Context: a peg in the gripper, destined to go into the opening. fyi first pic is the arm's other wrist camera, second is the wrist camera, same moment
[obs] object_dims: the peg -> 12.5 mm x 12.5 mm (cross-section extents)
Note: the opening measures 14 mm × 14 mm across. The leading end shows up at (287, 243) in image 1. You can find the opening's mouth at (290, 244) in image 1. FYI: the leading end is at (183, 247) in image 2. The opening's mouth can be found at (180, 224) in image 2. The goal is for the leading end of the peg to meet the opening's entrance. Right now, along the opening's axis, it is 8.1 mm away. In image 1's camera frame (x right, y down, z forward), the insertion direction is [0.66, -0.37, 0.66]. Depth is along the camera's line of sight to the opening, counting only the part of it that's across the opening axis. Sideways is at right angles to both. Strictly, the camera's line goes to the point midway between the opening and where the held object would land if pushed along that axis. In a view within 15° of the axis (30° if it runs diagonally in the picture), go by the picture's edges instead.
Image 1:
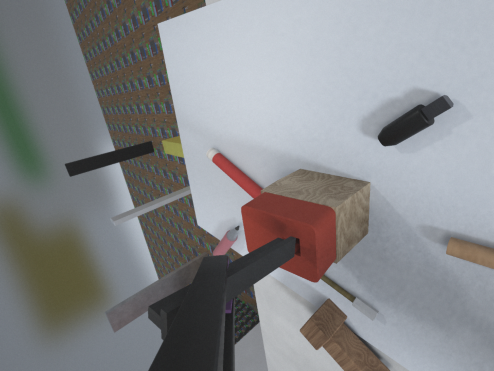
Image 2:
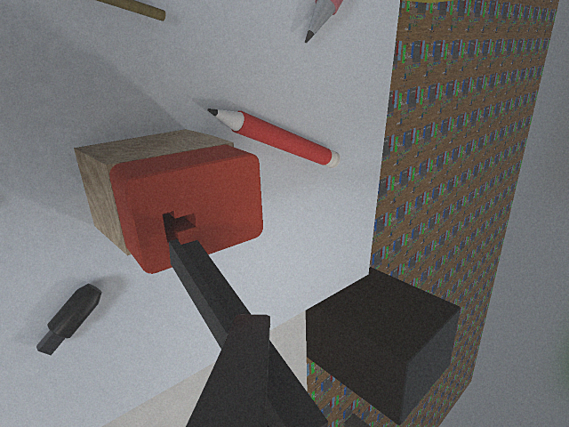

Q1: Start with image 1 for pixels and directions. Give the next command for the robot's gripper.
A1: Tilt the peg's back end 7° down in the image and 12° away from the camera, pivoting on its leading end. Shift the peg 2 mm down in the image and 7 mm away from the camera. Then push it straight in.
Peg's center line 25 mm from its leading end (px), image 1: (263, 257)
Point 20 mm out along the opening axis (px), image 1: (272, 261)
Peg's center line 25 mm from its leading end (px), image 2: (207, 284)
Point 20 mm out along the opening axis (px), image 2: (199, 240)
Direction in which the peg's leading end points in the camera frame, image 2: [-0.57, -0.52, 0.63]
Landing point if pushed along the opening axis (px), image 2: (176, 240)
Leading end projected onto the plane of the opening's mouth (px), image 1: (294, 237)
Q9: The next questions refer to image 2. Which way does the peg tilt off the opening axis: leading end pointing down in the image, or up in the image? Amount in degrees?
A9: 9° up
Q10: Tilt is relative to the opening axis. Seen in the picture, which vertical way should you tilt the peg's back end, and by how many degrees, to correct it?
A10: Up, 9°
